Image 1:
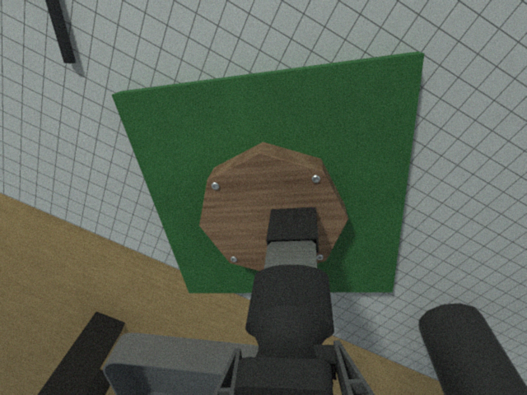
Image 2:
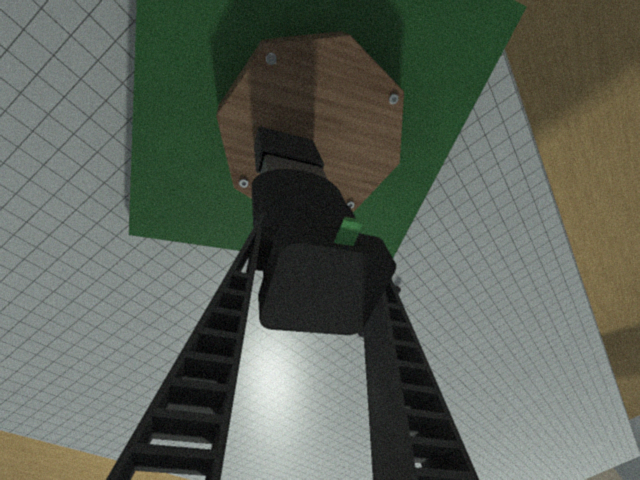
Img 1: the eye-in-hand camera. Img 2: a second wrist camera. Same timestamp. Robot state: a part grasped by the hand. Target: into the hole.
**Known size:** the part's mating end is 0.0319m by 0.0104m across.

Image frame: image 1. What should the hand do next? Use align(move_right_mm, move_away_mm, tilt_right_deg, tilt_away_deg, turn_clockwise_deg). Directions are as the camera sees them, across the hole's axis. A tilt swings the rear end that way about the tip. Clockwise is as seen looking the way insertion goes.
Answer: align(0.4, 0.1, 0, 0, 0)
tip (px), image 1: [292, 246]
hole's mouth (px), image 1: [292, 246]
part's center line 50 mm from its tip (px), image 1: [289, 308]
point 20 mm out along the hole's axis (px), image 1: [291, 267]
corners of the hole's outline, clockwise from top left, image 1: [267, 240], [316, 238], [317, 251], [270, 253]
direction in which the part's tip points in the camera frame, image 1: [0.11, -0.52, 0.85]
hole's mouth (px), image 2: [290, 167]
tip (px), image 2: [291, 168]
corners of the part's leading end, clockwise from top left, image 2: [268, 154], [317, 166], [312, 180], [264, 170]
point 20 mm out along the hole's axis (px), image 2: [295, 184]
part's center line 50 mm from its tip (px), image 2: [304, 216]
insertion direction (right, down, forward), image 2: [-0.18, -0.57, 0.80]
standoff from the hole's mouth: 0.2 mm
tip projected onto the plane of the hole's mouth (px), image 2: [291, 168]
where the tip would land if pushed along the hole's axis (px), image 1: [292, 246]
